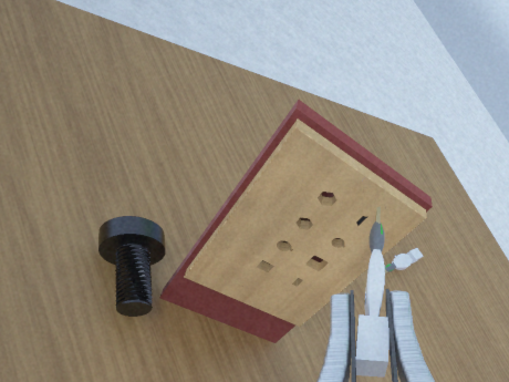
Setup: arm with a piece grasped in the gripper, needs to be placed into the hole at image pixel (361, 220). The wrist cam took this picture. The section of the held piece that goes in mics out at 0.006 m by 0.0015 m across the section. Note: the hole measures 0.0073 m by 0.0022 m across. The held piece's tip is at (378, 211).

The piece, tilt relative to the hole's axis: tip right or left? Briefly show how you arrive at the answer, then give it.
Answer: Tip at (378, 211)
50 mm back along its center line: (373, 305)
If it were straight, that would be at (379, 301)
The difference has a component of 6.2 px left
At about 2.83 px/mm, that's 6.2 / 2.83 = 2.2 mm
Its tail end leans asin(2.2 / 50) = 3° that way, so its tip points right
Answer: right
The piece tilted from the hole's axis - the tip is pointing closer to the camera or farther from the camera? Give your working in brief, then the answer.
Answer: If it were straight, the piece would be seen about 39° from end-on
It's seen about 42° from end-on
Its tail end leans 42 - 39 = 3° farther from the camera, so its tip points closer to the camera
Answer: closer
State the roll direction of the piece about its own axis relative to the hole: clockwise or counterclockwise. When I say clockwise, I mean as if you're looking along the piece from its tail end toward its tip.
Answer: counterclockwise
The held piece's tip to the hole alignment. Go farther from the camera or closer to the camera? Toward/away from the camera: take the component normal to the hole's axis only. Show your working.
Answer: Tip at (378, 211), hole at (361, 220)
Gap along the axis ≈ 4.6 mm
Pushed straight in, it lands at (378, 204)
Its miss has a component of 16.1 px closer to the camera
Scale that way ≈ 1.79 px/mm
Offset = 16.1 / 1.79 = 9.0 mm
Answer: farther
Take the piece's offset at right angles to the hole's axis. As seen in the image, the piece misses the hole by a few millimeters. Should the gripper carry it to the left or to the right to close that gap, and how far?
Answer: To the left, 7.4 mm
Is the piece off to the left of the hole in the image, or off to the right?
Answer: It's off to the right.
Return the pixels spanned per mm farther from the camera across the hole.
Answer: 1.7
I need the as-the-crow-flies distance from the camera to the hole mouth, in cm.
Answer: 19.8 cm
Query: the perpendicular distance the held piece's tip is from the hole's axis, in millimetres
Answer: 11.6 mm
